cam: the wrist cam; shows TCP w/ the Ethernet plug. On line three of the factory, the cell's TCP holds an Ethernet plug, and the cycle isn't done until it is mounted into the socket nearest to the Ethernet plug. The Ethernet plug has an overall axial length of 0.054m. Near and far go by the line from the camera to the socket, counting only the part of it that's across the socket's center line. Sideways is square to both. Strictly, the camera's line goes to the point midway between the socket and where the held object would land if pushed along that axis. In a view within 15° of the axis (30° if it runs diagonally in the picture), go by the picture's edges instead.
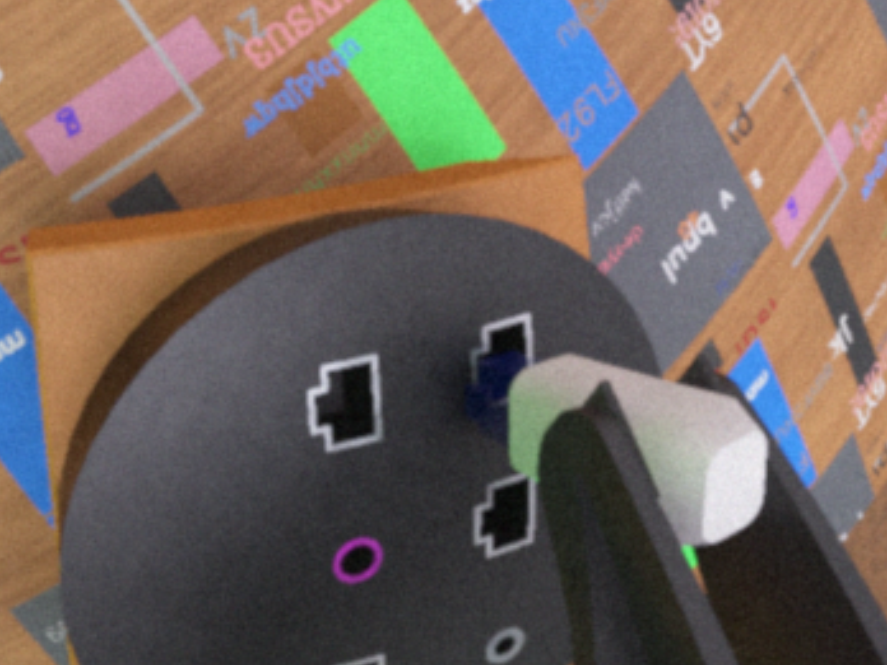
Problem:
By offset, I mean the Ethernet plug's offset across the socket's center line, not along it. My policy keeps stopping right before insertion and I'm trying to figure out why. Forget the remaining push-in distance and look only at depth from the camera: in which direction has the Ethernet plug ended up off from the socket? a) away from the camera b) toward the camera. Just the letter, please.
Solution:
b
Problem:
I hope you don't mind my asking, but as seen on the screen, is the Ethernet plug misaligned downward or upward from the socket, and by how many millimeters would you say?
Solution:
Downward, 5 mm
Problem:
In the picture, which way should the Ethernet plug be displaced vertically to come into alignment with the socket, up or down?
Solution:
Up
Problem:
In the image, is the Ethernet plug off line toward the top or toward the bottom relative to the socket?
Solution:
Toward the bottom
